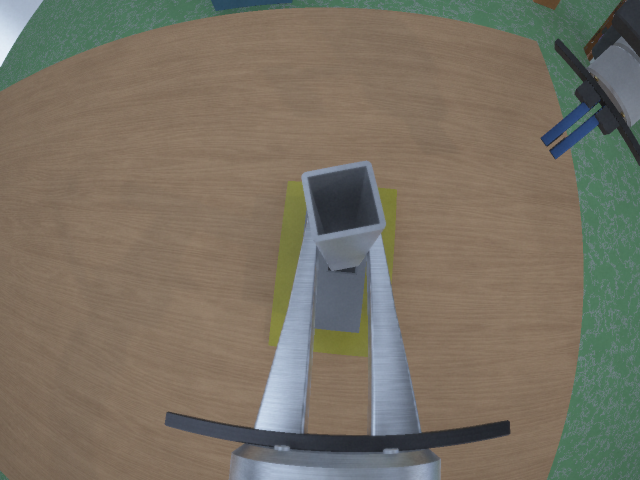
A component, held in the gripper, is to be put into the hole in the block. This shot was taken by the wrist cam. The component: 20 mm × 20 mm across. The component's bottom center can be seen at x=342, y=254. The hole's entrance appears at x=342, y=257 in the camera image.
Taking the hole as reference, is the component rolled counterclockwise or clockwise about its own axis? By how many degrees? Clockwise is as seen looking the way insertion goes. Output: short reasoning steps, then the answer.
Across its bottom, its midline runs from x=328, y=256 to x=357, y=251
Matched to the hole, that would run from x=328, y=252 to x=357, y=255
So it's rolled about 16° counterclockwise
Answer: Counterclockwise, 16 degrees

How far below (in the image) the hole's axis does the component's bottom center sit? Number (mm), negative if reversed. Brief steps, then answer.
Bottom at x=342, y=254, hole at x=342, y=257
Gap along the axis ≈ 26.2 mm
Pushed straight in, it lands at x=342, y=258
Its miss has a component of 0.1 px down in the image
Scale that way ≈ 1.3 px/mm
Offset = 0.1 / 1.3 = 0.1 mm
Answer: 0.1

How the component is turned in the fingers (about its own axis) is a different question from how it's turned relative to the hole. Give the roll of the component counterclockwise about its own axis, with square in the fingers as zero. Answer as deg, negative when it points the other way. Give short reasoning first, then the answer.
Across its bottom, its midline runs from x=328, y=256 to x=357, y=251
Square in the fingers, that would run from x=328, y=254 to x=357, y=254
So it's rolled about 11° counterclockwise
Answer: 11

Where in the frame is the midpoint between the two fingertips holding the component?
x=342, y=223

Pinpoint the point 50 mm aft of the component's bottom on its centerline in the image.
x=342, y=243

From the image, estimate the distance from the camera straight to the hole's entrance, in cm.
23.4 cm

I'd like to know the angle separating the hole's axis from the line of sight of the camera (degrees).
6 degrees

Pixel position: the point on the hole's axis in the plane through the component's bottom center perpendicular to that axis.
x=343, y=254
